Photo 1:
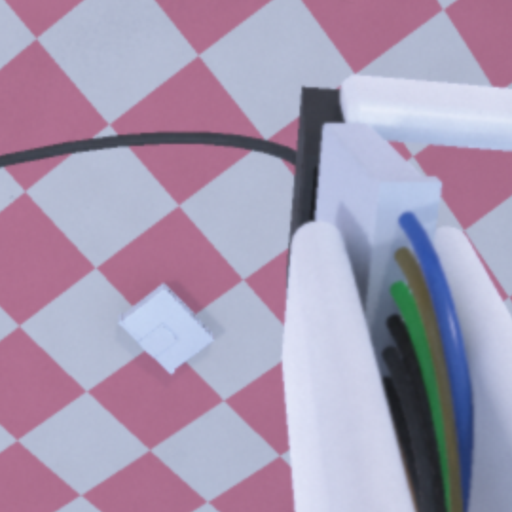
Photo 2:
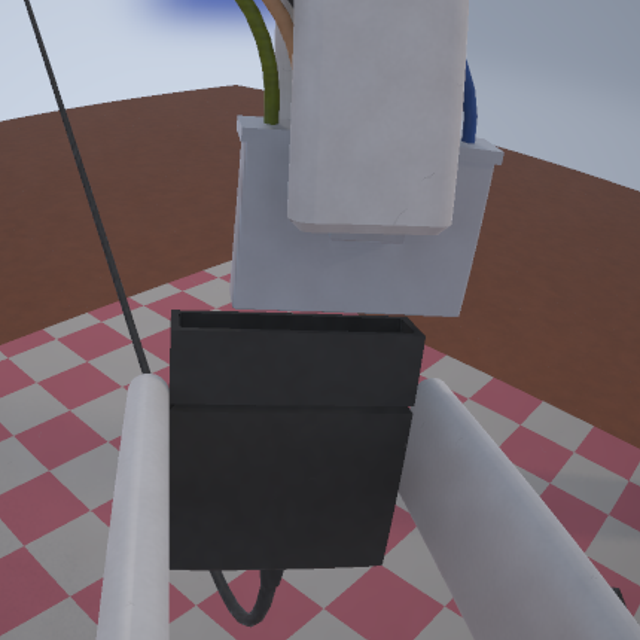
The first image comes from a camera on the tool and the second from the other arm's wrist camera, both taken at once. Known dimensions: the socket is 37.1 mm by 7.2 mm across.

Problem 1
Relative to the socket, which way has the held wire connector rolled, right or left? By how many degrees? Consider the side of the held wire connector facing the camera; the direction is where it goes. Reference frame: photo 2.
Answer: 0°

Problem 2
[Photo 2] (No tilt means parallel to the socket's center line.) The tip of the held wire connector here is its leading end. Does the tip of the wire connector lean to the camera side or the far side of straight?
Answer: It leans to the far side, by 11°.

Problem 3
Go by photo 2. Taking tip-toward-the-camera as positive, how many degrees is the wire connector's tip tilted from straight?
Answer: -11 degrees

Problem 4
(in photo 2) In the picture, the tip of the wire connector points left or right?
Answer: left

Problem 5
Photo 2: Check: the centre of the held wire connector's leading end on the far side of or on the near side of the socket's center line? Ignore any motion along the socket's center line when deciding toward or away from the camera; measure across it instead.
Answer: Far side

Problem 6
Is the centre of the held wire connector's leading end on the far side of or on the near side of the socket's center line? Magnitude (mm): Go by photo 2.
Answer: Far side, 1.5 mm
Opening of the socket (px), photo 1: (327, 282)
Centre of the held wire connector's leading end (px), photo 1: (335, 245)
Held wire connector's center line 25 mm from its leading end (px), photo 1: (385, 326)
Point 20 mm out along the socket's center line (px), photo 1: (333, 347)
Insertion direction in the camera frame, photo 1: [0.02, -0.33, 0.94]
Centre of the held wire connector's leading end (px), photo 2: (346, 303)
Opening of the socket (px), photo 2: (297, 322)
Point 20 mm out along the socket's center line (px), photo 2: (307, 195)
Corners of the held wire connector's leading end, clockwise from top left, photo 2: (228, 289), (446, 298), (459, 318), (232, 310)
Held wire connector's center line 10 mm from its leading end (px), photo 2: (356, 245)
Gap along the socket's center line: 3.4 mm
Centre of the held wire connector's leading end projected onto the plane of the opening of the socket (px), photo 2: (344, 324)
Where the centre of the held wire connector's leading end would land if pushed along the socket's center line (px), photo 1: (334, 236)

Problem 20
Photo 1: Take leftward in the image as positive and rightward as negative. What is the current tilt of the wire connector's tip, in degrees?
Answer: 11°

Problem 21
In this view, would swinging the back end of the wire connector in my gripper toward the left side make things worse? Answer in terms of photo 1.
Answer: No
